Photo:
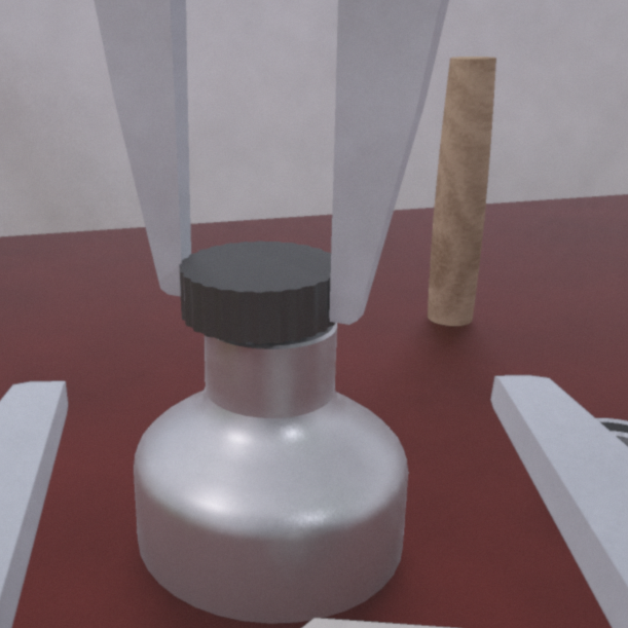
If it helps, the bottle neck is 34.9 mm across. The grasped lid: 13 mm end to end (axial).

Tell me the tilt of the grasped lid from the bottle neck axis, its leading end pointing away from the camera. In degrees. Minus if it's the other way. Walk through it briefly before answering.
If it were straight, the grasped lid would be seen about 69° from end-on
It's seen about 68° from end-on
Its top leans 69 - 68 = 1° nearer to the camera, so its leading end points further from the camera
=> +1
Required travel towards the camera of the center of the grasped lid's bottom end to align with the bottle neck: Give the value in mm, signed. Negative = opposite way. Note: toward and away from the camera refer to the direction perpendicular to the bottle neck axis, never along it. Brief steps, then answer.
Leading end at (260, 311), bottle neck at (270, 320)
Gap along the axis ≈ 2.5 mm
Pushed straight on, it lands at (260, 320)
Its miss has a component of 0.7 px nearer to the camera
Scale that way ≈ 1.41 px/mm
Offset = 0.7 / 1.41 = 0.5 mm
=> -0.5
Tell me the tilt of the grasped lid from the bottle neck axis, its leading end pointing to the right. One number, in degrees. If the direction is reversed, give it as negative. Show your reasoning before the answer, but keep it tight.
Leading end at (260, 311)
10 mm back along its center line: (259, 275)
If it were straight, that would be at (260, 275)
The difference has a component of 0.4 px to the left
At about 3.91 px/mm, that's 0.4 / 3.91 = 0.1 mm
Its top leans asin(0.1 / 10) = 1° that way, so its leading end points to the right
=> +1
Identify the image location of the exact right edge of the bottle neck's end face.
(334, 320)
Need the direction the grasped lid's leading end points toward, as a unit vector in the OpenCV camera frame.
[0.03, 0.93, 0.36]
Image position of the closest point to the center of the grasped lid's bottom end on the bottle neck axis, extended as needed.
(270, 311)
